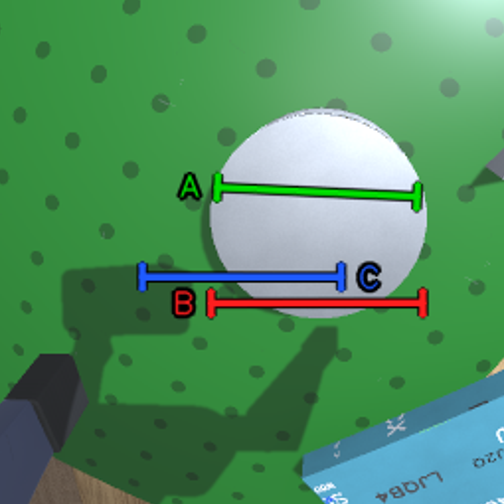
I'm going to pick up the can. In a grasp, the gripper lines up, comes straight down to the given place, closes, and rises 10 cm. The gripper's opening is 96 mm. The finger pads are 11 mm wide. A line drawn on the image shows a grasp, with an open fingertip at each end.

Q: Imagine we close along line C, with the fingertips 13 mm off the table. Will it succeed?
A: No.
